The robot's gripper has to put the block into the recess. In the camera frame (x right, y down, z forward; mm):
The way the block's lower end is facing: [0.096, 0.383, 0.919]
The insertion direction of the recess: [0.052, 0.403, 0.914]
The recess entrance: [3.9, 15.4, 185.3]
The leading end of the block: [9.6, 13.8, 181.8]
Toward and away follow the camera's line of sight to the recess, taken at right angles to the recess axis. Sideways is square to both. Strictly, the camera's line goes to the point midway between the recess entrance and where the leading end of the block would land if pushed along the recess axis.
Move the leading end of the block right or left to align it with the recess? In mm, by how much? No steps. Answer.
left, 5.9 mm
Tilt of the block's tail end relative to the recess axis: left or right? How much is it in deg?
left, 3°
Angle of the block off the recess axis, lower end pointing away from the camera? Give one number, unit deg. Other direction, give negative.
1
